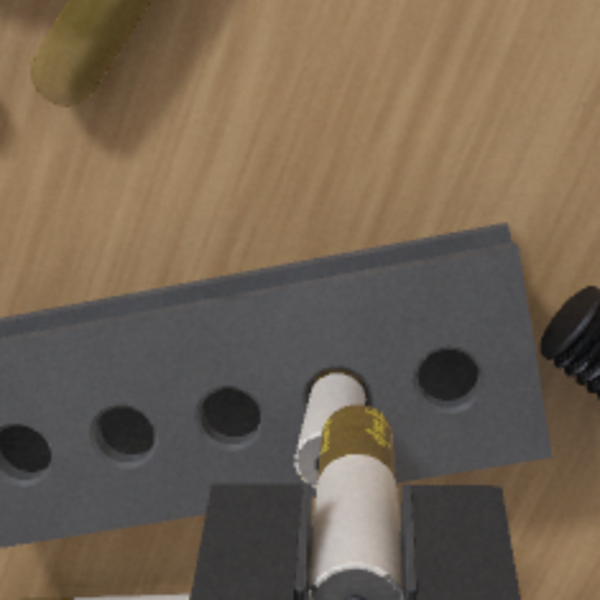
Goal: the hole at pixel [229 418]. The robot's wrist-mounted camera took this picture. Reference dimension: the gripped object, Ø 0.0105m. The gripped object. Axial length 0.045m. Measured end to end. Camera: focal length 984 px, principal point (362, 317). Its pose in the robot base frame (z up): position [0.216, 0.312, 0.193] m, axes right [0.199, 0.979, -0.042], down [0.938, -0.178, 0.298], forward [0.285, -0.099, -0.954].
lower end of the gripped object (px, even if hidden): (357, 436)
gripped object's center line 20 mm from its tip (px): (356, 500)
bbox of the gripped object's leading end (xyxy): [323, 404, 391, 467]
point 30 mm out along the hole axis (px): (197, 492)
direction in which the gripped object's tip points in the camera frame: [0.00, -0.30, 0.95]
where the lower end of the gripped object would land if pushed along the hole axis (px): (366, 351)

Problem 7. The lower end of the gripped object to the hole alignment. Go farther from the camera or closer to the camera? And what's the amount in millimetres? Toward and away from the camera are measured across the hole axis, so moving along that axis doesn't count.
20.5 mm farther

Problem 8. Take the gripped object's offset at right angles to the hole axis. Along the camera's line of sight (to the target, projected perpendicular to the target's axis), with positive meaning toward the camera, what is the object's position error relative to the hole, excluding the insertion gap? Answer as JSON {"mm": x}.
{"mm": 20.5}

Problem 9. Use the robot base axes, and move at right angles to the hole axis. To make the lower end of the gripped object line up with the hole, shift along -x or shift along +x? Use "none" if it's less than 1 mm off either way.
+x

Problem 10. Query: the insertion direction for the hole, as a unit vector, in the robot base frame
[0.00, 0.00, -1.00]

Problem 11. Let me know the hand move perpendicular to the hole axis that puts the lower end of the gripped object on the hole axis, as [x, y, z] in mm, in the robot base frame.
[8.3, -28.3, 0.0]

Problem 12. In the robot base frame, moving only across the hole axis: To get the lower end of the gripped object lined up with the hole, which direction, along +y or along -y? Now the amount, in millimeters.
28.3 mm -y

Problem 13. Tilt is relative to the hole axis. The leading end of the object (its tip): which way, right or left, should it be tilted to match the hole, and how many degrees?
Right, 2.4°

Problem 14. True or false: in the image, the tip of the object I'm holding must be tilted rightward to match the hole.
True

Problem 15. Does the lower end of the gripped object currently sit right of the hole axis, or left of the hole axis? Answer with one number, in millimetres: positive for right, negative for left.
21.2

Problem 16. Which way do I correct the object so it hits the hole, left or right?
left
